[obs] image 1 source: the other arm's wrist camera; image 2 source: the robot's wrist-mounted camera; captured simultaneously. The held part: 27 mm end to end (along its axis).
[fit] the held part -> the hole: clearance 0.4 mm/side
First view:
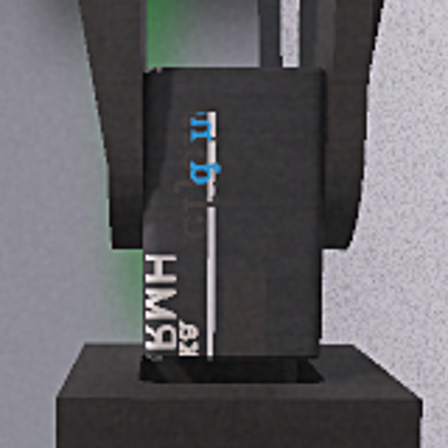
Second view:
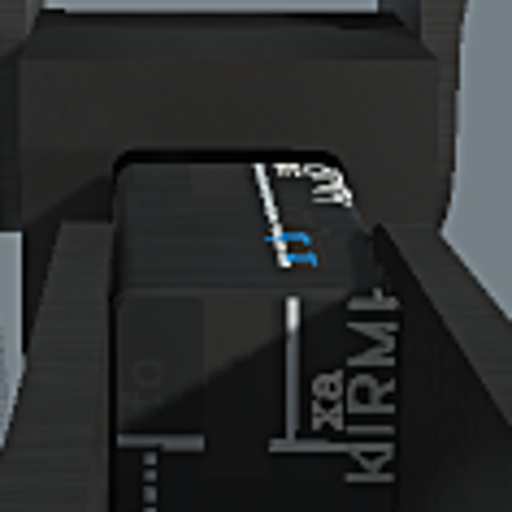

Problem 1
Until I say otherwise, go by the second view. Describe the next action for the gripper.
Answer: It's lined up and straight, so push it straight in.
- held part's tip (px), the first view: x=227, y=346
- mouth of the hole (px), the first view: x=226, y=366
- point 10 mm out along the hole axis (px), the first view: x=227, y=269
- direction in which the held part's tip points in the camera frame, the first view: [0.00, 0.99, 0.12]
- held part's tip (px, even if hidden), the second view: x=228, y=270
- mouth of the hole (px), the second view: x=227, y=260
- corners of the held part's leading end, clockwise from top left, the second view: x=122, y=167, x=337, y=168, x=333, y=371, x=122, y=369
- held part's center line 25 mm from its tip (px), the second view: x=252, y=414
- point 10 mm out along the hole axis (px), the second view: x=234, y=308
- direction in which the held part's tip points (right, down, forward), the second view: [0.03, -0.14, 0.99]
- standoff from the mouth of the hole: 2 mm
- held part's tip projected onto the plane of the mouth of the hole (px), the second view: x=227, y=260
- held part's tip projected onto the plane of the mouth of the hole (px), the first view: x=226, y=366
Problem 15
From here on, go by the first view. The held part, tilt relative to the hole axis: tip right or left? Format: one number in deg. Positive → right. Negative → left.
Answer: 0
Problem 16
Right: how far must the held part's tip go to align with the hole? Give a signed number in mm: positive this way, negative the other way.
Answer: 0
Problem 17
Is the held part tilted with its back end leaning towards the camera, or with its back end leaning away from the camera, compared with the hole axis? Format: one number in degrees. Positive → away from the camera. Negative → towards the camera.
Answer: 0
